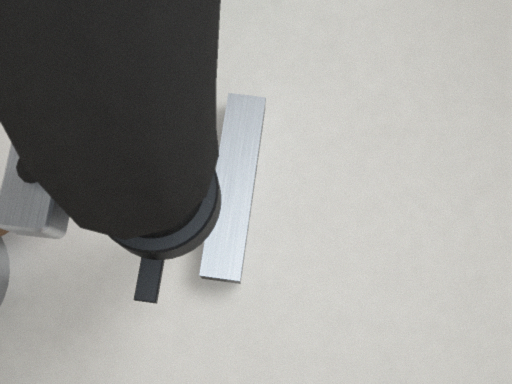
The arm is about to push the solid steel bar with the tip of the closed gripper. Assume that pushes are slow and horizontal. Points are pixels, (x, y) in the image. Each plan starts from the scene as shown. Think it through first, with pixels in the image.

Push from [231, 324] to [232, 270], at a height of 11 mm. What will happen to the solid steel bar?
Center of mass: [234, 186]
The line of the push goes through the center of mass.
That leaves almost no lever to turn it.
Answer: It slides along with almost no turn.

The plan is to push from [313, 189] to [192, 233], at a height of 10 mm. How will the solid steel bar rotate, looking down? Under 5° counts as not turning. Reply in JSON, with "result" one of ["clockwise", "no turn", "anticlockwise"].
Center of mass: [234, 186]
Looking along the push, its line passes 22 mm left of the center of mass.
Pushing on the left turns it clockwise.
Answer: {"result": "clockwise"}
